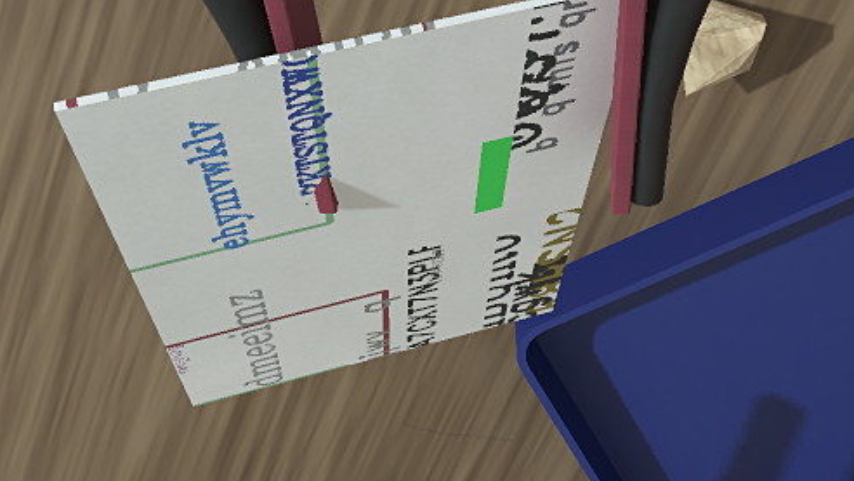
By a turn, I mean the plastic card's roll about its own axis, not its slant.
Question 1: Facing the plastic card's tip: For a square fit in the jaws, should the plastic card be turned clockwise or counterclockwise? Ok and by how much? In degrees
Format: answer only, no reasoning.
Counterclockwise, 18 deg

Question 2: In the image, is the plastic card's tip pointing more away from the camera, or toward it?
Away

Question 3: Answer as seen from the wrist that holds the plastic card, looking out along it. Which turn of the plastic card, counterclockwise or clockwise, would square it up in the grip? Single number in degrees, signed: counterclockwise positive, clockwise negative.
-18
